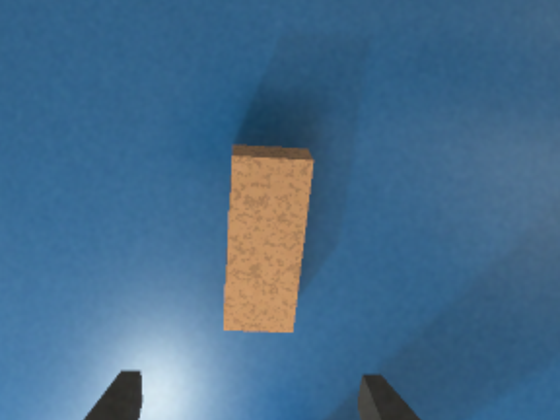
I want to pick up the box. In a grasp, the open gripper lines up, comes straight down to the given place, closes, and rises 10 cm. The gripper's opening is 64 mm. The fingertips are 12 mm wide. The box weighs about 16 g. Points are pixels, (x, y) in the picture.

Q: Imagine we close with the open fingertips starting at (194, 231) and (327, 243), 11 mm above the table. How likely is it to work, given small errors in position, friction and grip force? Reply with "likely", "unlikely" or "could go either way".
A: likely
